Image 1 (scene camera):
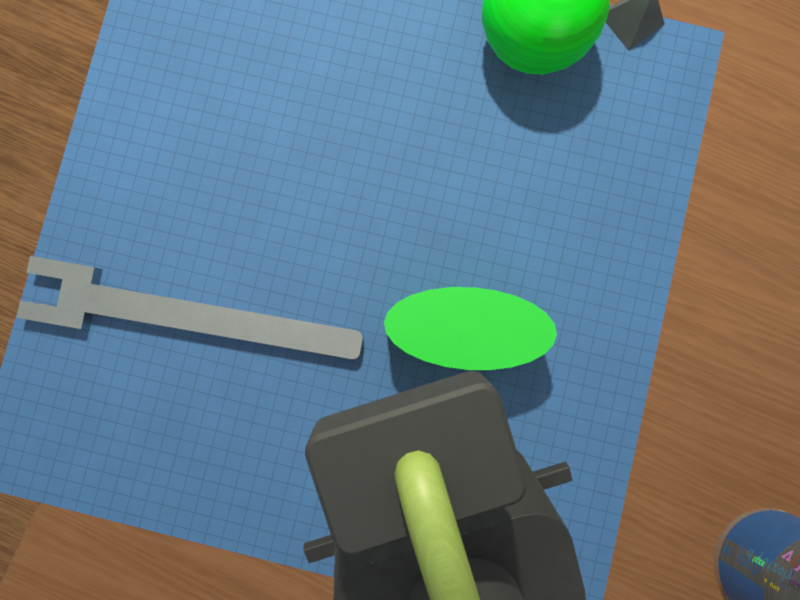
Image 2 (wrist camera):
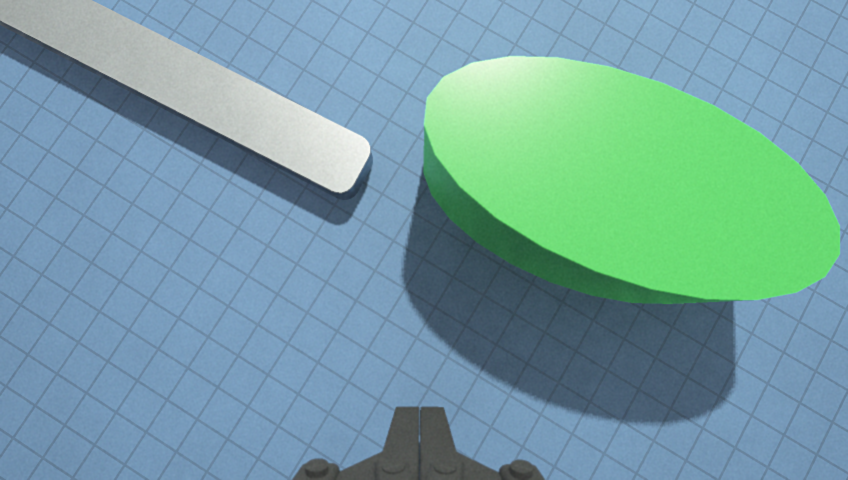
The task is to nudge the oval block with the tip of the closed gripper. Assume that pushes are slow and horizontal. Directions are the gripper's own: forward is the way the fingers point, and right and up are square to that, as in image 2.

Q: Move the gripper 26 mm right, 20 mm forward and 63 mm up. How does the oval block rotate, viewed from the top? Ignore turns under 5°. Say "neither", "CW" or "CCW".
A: CW

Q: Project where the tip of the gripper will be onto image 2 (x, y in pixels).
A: (518, 186)

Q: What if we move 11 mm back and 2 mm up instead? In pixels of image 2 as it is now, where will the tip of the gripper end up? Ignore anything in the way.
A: (419, 452)
